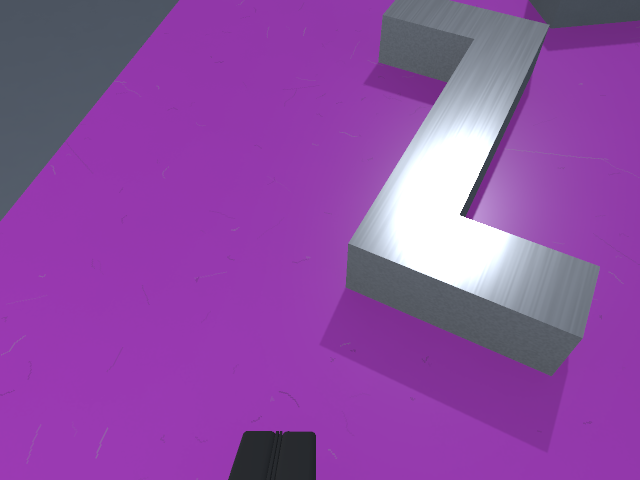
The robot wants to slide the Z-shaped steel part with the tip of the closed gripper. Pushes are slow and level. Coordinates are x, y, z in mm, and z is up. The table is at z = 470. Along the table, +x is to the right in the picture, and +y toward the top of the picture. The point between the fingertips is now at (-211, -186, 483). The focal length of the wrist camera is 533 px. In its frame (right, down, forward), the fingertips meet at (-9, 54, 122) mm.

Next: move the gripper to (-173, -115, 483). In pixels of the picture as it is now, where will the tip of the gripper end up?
(413, 234)

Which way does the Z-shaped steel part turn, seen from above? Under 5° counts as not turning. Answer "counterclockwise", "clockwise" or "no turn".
no turn
